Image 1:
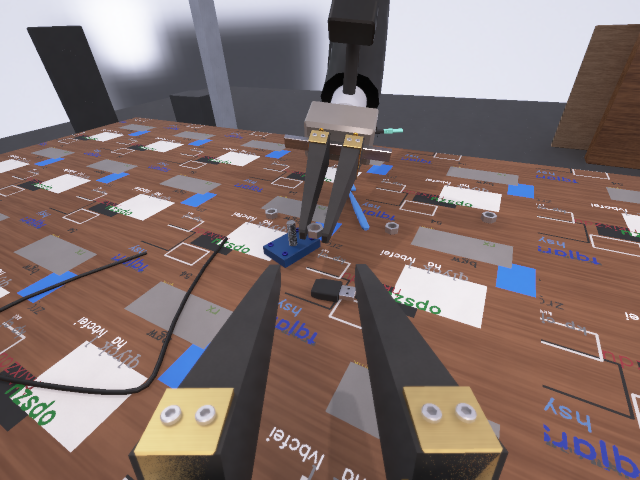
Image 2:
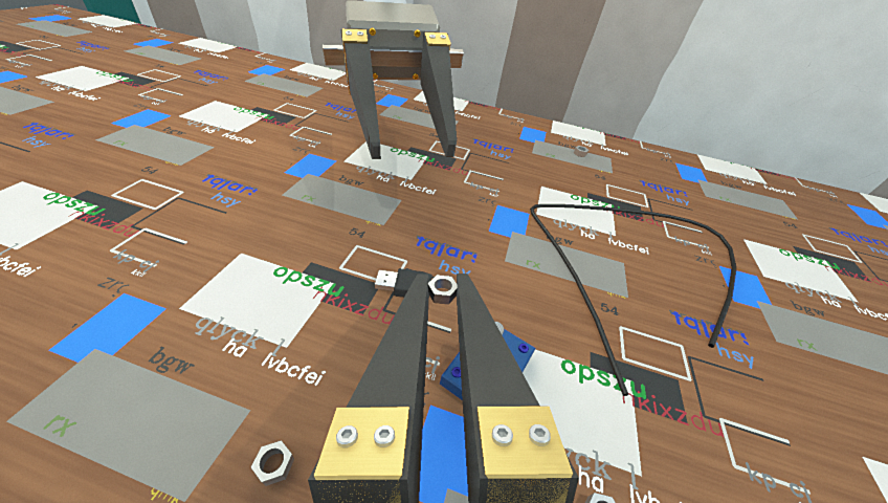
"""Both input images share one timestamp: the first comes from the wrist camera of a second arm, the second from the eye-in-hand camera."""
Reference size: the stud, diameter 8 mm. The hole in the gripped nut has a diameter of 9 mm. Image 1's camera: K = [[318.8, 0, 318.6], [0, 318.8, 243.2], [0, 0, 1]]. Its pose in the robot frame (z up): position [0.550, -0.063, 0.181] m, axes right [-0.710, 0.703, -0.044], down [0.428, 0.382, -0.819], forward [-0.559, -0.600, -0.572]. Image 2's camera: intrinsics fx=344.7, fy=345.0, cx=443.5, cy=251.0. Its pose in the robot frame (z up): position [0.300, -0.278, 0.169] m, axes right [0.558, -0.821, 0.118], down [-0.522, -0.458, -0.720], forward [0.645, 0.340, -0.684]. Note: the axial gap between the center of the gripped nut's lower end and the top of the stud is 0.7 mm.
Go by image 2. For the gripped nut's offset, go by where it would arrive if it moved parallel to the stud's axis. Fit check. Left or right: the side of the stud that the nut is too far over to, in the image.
Left
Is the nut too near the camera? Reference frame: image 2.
No
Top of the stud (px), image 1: x=290, y=222
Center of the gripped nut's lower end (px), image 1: x=315, y=234
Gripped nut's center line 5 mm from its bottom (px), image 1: x=314, y=229
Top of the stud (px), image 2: x=496, y=327
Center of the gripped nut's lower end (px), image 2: x=442, y=294
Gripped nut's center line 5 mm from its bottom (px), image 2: x=443, y=287
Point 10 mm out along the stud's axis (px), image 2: x=501, y=315
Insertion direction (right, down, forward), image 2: [-0.12, 0.72, 0.68]
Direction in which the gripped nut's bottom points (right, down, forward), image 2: [-0.07, 0.76, 0.65]
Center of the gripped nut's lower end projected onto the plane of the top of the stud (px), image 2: x=442, y=295
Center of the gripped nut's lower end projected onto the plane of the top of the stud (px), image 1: x=315, y=234
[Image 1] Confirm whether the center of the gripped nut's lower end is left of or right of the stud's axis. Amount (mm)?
Right, 20 mm
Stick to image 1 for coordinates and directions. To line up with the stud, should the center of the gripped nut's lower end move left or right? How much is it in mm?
Left, 20 mm
